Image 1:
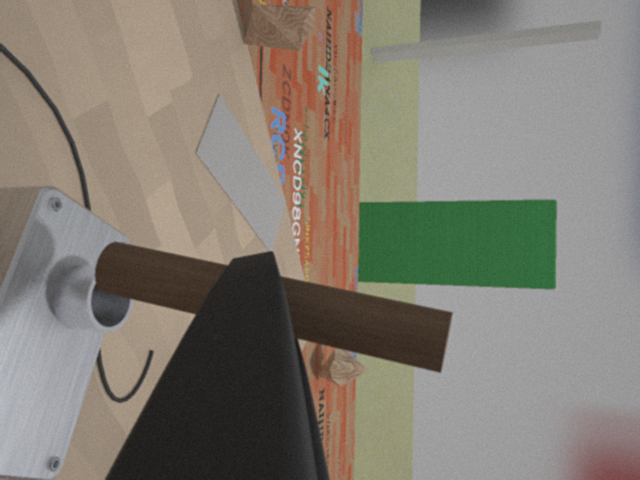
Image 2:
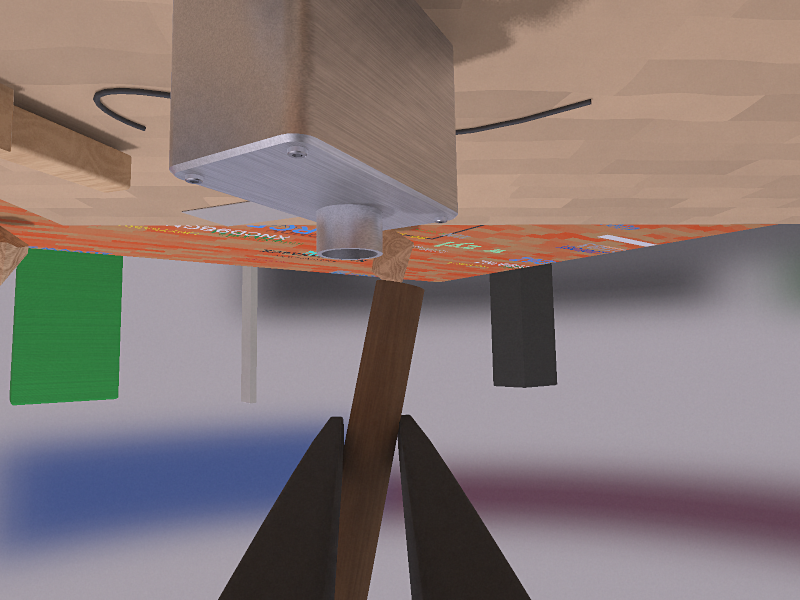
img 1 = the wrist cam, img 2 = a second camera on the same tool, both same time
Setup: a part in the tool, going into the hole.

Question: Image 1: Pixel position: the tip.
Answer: (111, 267)

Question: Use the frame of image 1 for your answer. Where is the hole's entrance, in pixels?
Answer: (111, 299)

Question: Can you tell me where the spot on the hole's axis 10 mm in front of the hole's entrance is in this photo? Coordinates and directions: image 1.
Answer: (138, 300)

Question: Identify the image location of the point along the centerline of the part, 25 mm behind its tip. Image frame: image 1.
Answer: (192, 285)

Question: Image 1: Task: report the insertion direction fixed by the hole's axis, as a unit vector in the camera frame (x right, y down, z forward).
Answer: [-0.93, -0.01, 0.37]

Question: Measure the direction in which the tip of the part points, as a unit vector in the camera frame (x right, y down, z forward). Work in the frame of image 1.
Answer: [-0.95, -0.18, 0.26]

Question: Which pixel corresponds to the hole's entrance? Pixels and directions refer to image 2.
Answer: (349, 254)

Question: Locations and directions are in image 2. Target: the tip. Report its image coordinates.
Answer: (400, 285)

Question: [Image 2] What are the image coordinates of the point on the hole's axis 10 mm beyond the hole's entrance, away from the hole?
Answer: (350, 286)

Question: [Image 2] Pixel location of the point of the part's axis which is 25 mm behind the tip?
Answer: (384, 369)

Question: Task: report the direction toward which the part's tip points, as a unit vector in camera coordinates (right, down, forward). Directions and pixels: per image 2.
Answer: [0.19, -0.98, 0.10]

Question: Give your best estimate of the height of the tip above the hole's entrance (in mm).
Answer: 10.3

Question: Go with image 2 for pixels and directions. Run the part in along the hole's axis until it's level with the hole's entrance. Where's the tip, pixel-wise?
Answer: (399, 251)

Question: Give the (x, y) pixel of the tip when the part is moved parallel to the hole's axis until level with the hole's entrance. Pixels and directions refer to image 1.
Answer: (83, 266)

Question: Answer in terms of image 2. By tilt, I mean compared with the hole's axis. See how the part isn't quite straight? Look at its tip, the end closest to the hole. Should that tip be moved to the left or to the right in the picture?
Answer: Left

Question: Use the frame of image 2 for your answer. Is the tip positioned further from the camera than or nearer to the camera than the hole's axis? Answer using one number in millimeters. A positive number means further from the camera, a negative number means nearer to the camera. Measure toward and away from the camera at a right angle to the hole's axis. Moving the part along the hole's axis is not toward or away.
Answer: -4.1

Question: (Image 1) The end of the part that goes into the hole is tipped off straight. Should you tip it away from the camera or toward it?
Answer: away

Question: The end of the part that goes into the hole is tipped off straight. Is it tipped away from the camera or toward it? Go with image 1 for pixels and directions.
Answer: toward
